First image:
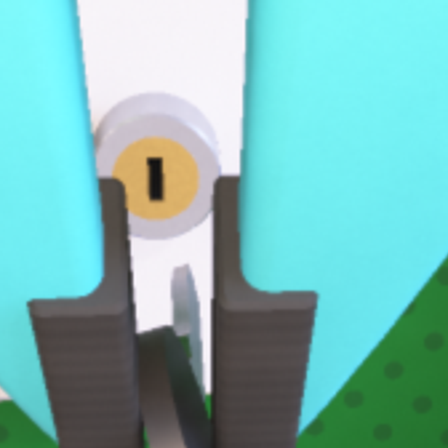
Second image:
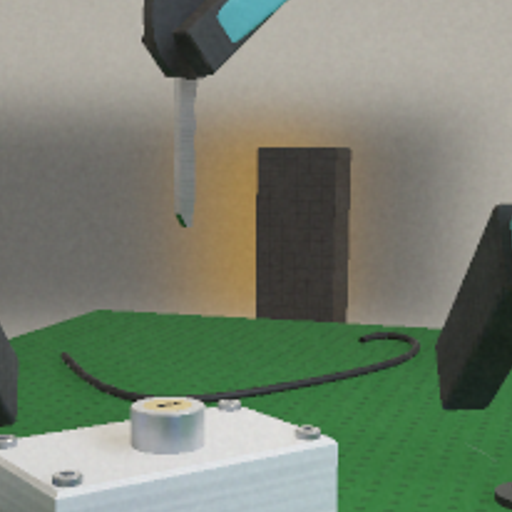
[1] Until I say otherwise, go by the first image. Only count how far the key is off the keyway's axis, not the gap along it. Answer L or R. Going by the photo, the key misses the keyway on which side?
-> R
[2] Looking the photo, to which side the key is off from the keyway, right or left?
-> Right
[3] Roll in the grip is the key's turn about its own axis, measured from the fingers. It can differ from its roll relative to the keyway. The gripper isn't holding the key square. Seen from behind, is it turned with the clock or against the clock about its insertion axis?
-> It's turned against the clock.
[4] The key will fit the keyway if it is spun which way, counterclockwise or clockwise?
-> clockwise
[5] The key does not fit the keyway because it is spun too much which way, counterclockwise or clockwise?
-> counterclockwise
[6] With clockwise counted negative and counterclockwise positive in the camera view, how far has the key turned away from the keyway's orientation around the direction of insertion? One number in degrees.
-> +16°
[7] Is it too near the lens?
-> Yes
